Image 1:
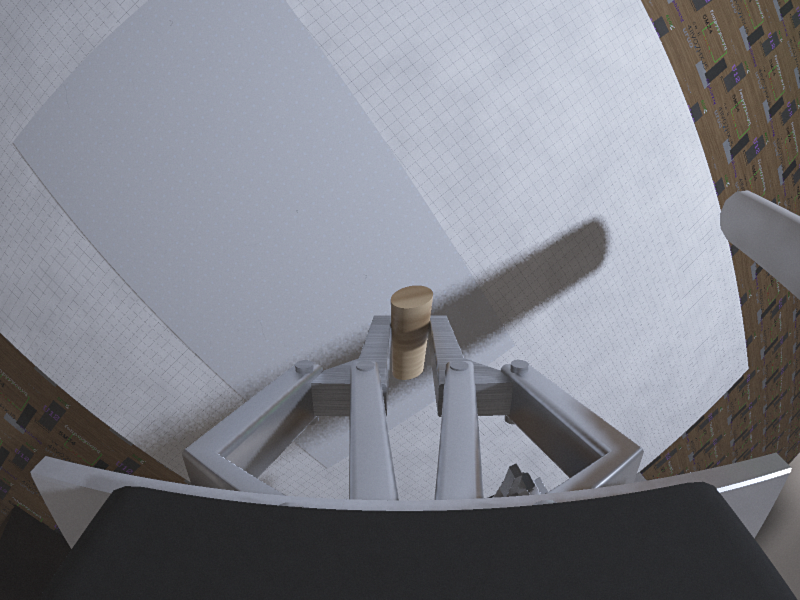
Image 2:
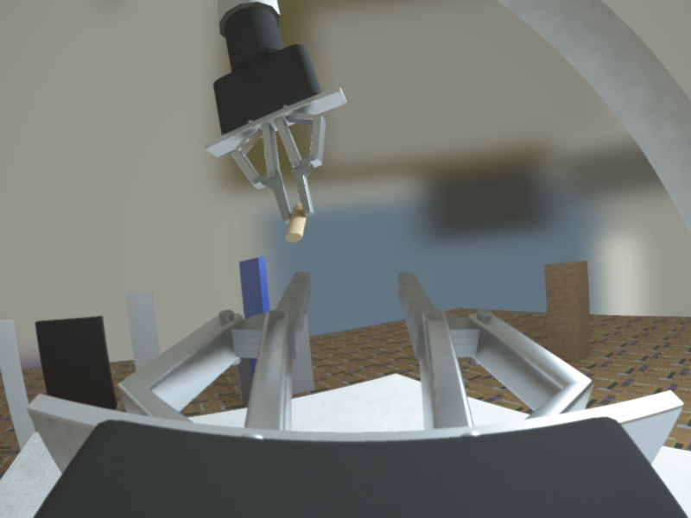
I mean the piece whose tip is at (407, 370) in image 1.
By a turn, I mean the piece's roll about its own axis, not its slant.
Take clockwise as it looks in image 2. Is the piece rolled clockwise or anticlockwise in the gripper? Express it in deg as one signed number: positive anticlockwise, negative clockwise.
-15
